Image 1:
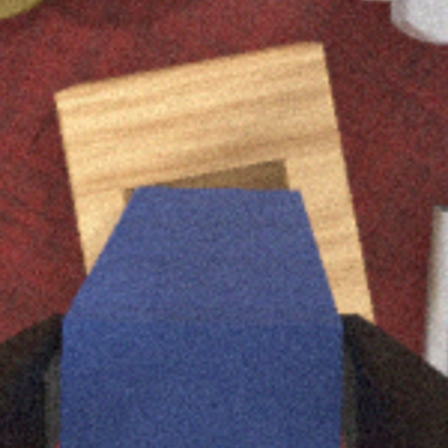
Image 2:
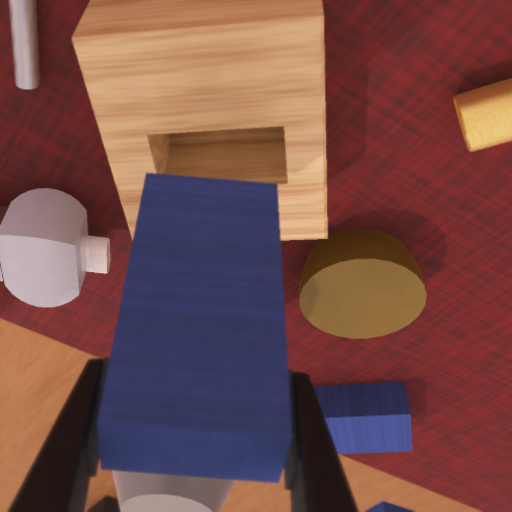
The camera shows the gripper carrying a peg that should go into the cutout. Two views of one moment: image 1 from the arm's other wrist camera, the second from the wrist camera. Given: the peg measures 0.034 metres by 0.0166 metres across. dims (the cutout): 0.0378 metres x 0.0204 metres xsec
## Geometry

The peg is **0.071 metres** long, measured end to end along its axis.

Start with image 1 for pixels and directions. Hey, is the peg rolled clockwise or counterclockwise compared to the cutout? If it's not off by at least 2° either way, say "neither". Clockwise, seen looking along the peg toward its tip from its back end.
Clockwise
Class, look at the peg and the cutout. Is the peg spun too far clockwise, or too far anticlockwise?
clockwise
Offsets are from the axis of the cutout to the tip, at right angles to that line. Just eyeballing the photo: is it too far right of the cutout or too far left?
It's too far right.
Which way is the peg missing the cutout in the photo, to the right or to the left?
It's missing it to the right.
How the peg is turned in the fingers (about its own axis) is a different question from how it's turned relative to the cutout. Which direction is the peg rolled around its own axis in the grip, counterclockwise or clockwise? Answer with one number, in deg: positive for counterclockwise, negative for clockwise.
-1
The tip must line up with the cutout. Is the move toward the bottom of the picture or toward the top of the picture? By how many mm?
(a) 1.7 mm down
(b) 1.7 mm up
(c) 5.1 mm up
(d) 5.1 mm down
a
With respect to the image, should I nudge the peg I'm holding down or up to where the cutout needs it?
down
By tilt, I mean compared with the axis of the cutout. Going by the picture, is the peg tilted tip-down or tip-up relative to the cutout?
tip-up
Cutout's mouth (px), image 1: (211, 218)
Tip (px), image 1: (217, 228)
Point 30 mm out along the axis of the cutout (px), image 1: (211, 255)
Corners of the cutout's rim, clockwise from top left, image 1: (121, 189), (284, 157), (300, 246), (137, 278)
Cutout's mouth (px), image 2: (218, 159)
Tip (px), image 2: (209, 202)
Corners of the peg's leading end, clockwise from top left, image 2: (145, 172), (277, 183), (268, 230), (145, 220)
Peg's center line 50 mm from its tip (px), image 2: (198, 359)
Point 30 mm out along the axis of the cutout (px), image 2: (210, 234)
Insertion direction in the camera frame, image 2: [0.08, -0.67, 0.74]
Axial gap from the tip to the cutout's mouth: 16.4 mm
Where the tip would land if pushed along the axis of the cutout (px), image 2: (214, 164)
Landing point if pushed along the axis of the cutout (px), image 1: (216, 210)
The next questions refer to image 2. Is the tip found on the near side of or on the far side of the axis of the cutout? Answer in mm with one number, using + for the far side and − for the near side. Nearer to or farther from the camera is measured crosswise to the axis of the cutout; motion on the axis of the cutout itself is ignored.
1.8
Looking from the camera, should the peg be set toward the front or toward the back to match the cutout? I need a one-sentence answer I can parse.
It should be set toward the front.
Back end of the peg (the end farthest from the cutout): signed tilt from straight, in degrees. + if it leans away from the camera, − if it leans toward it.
-2°
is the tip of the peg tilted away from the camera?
yes
